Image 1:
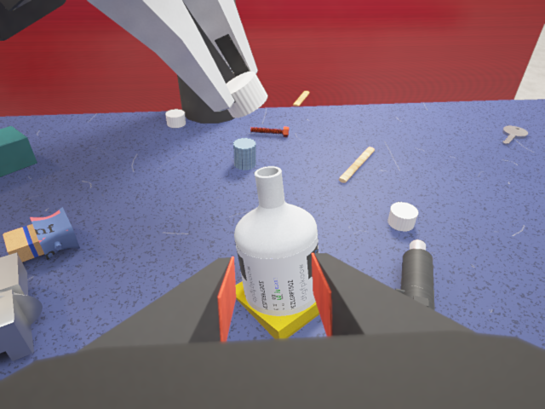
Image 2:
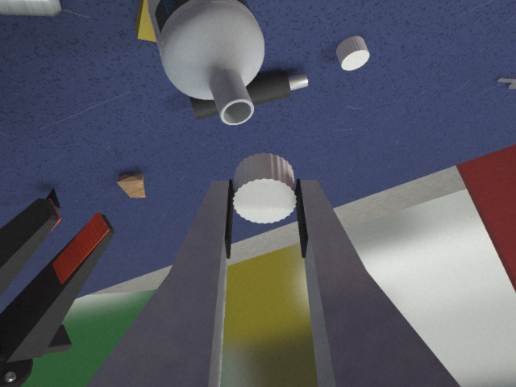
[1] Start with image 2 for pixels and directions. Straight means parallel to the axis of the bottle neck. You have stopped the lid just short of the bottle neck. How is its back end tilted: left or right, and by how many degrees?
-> Left, 13°
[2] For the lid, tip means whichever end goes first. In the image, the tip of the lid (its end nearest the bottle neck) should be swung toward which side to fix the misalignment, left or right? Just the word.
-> left
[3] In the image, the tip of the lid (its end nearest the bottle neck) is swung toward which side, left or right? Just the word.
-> right
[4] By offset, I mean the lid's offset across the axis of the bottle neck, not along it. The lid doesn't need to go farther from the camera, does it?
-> Yes, it does.
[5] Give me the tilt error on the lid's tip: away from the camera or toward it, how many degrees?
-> Away from the camera, 20°
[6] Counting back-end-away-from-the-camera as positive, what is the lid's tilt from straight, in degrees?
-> -20 degrees
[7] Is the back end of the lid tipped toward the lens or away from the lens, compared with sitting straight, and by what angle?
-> Toward the lens, 20°
